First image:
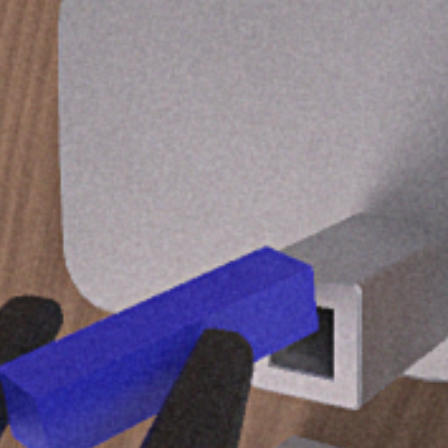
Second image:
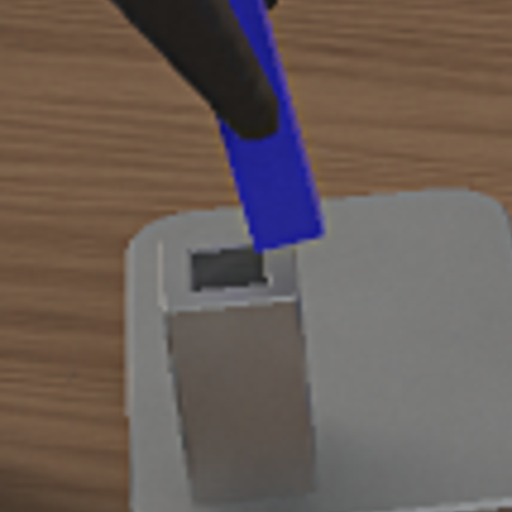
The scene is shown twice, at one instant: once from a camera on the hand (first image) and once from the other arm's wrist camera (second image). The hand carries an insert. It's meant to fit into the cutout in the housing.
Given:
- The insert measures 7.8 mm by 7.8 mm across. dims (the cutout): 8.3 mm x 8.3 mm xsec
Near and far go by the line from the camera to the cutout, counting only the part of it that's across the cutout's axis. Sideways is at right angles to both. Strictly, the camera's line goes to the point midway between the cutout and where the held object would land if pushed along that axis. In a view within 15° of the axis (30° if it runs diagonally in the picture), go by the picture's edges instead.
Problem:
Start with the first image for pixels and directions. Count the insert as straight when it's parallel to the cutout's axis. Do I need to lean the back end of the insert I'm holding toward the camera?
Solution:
Yes.

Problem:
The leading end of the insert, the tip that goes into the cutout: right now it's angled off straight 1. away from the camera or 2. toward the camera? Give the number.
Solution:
2

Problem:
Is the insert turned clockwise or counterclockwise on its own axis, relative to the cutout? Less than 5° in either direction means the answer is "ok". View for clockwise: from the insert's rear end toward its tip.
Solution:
ok

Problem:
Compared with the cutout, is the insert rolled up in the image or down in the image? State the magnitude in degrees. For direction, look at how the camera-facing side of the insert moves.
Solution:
down, 2.4°

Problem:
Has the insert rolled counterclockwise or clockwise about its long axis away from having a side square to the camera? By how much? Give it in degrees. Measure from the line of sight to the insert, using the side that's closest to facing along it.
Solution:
clockwise, 33.9°

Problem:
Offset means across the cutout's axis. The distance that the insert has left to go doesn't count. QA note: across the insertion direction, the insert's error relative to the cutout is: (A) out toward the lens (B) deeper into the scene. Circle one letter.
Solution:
A

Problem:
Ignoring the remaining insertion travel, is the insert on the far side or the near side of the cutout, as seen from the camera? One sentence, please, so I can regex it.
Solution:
It is on the near side.
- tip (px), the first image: [291, 287]
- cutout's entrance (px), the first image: [300, 338]
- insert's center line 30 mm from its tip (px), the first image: [64, 398]
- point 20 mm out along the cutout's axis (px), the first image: [203, 398]
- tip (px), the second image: [291, 236]
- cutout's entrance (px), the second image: [228, 266]
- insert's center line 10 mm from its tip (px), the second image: [266, 151]
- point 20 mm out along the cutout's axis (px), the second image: [208, 108]
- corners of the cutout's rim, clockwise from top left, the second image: [190, 250], [263, 243], [267, 282], [192, 290]
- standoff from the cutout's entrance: 4 mm
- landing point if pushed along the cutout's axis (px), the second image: [294, 265]
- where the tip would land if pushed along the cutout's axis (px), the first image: [308, 278]

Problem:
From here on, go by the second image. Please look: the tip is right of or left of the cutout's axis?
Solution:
right

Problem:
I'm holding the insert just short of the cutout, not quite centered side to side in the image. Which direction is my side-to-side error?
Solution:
Rightward.
